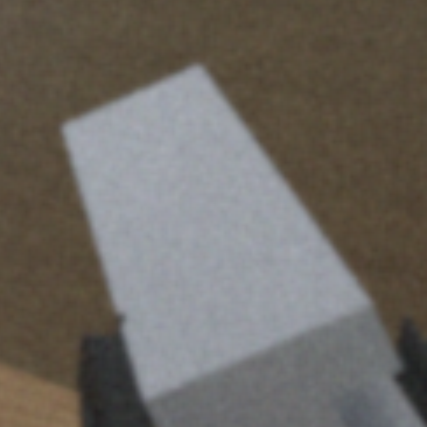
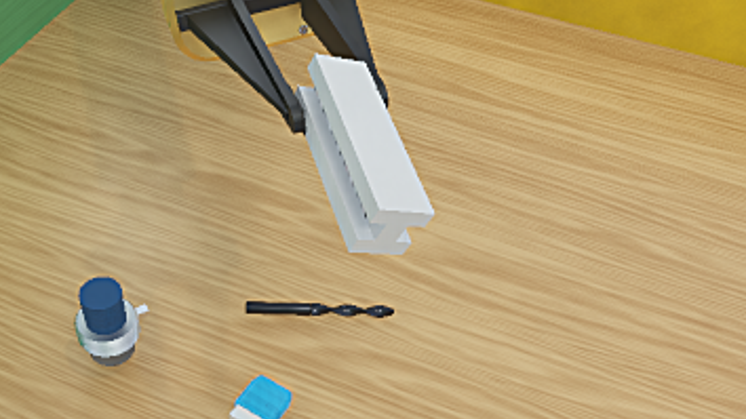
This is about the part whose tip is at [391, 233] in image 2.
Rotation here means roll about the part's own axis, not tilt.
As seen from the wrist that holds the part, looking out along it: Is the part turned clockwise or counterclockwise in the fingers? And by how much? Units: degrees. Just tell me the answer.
counterclockwise, 26°

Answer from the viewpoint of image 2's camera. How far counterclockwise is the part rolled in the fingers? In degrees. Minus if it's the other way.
-26
